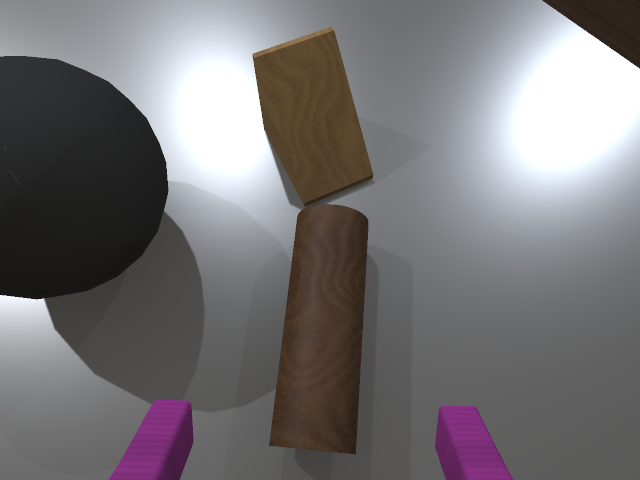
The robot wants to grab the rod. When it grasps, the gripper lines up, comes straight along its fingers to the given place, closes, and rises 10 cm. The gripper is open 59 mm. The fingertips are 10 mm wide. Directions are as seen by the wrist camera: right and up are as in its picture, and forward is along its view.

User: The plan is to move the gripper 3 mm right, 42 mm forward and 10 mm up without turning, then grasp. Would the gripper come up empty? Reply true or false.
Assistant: false
